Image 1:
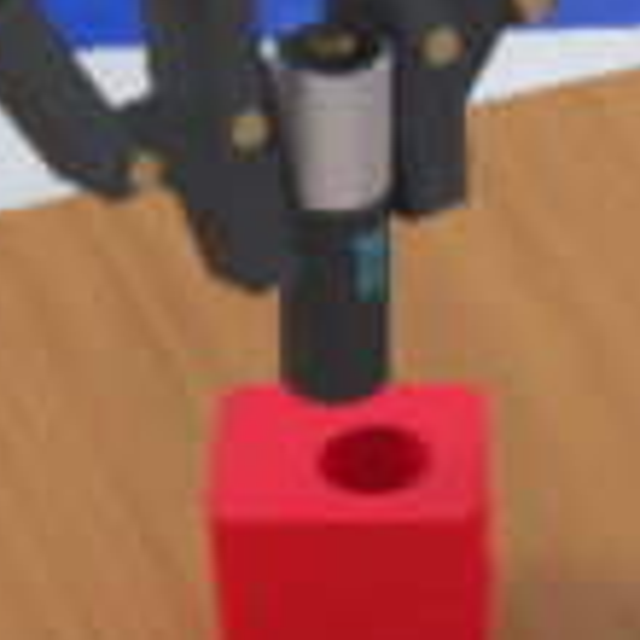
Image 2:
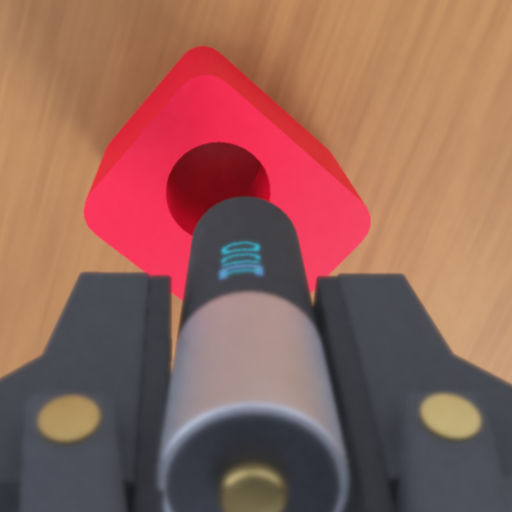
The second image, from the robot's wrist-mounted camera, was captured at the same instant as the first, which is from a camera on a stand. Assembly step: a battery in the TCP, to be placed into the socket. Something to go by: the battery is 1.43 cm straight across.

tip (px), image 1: (335, 376)
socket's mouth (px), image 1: (374, 459)
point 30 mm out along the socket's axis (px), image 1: (362, 275)
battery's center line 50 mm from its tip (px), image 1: (331, 46)
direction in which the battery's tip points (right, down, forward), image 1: [-0.07, 0.82, 0.57]
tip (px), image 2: (245, 247)
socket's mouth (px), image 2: (218, 193)
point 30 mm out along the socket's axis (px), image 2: (227, 274)
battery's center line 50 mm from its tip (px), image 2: (253, 489)
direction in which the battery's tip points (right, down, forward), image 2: [0.00, -0.36, 0.93]
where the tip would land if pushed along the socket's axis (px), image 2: (239, 213)
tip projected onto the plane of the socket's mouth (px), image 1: (341, 458)
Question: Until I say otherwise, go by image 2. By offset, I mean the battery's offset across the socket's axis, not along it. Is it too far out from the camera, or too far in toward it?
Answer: Too far out from the camera, 3.6 mm.
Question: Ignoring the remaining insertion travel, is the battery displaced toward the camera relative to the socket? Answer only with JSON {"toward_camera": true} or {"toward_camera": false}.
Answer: {"toward_camera": false}
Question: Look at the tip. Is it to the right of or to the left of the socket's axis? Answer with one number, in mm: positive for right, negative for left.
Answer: 2.6
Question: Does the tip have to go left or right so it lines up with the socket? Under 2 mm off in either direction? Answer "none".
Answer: left
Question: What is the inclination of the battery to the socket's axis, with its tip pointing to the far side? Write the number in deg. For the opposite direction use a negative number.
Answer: 1
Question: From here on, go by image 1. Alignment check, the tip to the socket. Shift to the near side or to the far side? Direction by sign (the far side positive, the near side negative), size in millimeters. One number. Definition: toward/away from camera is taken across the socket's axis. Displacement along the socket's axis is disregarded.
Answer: -0.8
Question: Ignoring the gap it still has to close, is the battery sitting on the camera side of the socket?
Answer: No
